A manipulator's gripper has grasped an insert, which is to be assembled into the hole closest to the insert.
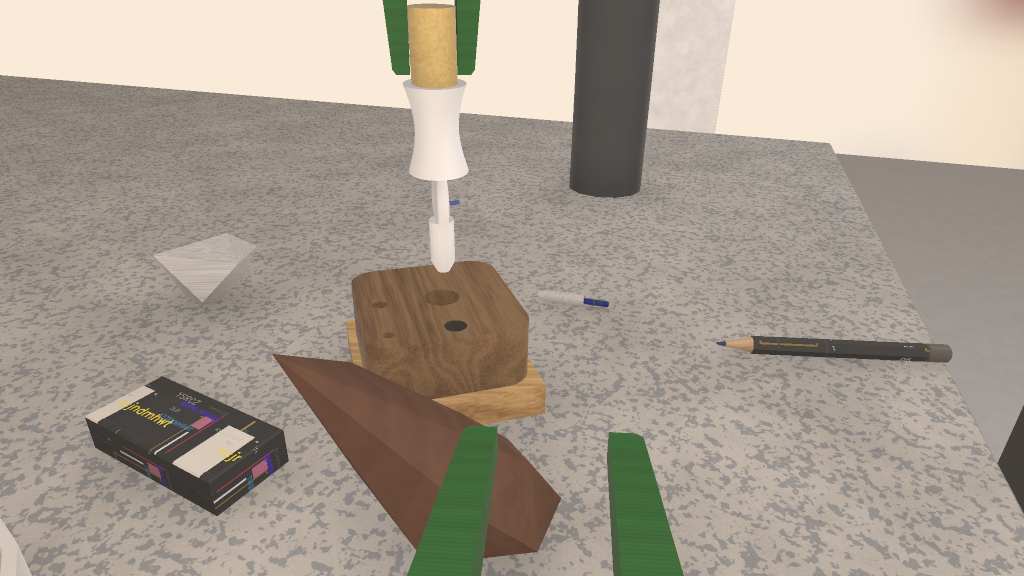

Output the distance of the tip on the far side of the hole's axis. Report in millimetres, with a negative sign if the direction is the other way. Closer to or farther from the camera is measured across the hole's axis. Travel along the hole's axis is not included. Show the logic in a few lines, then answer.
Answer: Tip at [443, 269], hole at [455, 325]
Gap along the axis ≈ 26.5 mm
Pushed straight in, it lands at [445, 330]
Its miss has a component of 4.8 px to the near side
Scale that way ≈ 1.24 px/mm
Offset = 4.8 / 1.24 = 3.9 mm
=> -3.9

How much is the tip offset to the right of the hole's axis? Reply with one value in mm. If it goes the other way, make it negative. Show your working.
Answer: Tip at [443, 269], hole at [455, 325]
Gap along the axis ≈ 26.5 mm
Pushed straight in, it lands at [445, 330]
Its miss has a component of 10.0 px left
Scale that way ≈ 2.53 px/mm
Offset = 10.0 / 2.53 = 4.0 mm
=> -4.0

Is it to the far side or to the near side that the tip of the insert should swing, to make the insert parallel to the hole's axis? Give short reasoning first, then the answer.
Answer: If it were straight, the insert would be seen about 66° from end-on
It's seen about 63° from end-on
Its upper end leans 66 - 63 = 3° to the near side, so its tip points to the far side
=> Near side

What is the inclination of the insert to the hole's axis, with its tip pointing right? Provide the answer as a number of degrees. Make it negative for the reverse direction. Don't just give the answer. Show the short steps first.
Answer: Tip at [443, 269]
50 mm back along its center line: [437, 137]
If it were straight, that would be at [439, 136]
The difference has a component of 2.0 px left
At about 2.96 px/mm, that's 2.0 / 2.96 = 0.7 mm
Its upper end leans asin(0.7 / 50) = 1° that way, so its tip points right
=> +1

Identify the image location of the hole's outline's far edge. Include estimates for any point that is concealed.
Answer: [455, 320]

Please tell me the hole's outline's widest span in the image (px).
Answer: 23 px

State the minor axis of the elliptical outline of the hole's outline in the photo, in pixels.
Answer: 11 px

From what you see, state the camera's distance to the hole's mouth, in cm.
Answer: 25.4 cm

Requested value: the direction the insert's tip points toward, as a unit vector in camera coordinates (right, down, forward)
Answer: [-0.01, 0.88, 0.48]

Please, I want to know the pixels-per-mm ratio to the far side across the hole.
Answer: 1.2

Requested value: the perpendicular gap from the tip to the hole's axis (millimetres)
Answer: 5.6 mm
